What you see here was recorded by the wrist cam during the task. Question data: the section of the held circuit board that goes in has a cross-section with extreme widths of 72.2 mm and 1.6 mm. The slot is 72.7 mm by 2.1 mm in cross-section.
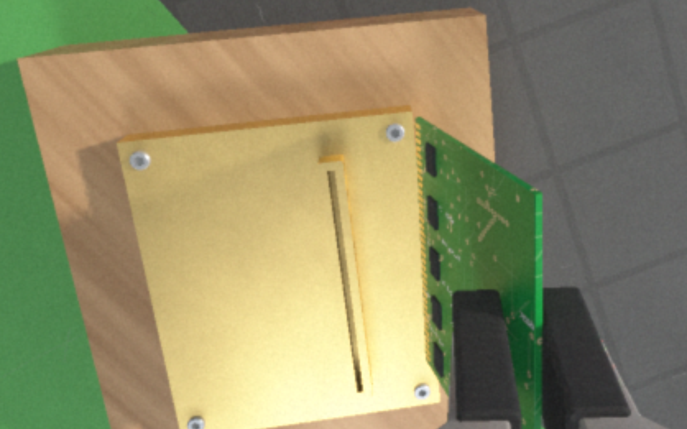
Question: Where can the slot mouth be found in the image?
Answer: (346, 287)
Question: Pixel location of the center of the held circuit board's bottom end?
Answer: (422, 243)
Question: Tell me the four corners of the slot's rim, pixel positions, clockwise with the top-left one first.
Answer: (327, 174), (335, 173), (363, 389), (356, 390)
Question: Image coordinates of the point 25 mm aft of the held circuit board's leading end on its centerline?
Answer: (457, 284)
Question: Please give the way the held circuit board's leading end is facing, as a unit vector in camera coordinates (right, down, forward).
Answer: [-0.36, -0.20, 0.91]
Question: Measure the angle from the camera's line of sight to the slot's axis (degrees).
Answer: 29°
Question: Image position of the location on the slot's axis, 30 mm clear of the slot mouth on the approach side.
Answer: (341, 347)
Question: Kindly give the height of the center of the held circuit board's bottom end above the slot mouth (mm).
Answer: 10.0 mm
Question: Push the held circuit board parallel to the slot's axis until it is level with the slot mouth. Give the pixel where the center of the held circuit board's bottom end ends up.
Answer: (420, 228)
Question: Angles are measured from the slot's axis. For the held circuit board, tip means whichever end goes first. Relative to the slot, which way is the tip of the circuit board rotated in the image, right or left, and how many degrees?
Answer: Left, 15 degrees
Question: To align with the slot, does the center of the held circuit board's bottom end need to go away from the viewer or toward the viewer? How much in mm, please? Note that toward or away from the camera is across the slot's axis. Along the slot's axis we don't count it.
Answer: away, 17.1 mm
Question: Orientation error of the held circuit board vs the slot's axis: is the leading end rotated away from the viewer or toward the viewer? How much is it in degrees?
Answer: away, 1°
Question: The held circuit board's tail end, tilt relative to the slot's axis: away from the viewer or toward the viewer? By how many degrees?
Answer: toward, 1°
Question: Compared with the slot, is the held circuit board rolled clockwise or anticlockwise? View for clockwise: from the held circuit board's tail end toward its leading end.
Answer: clockwise
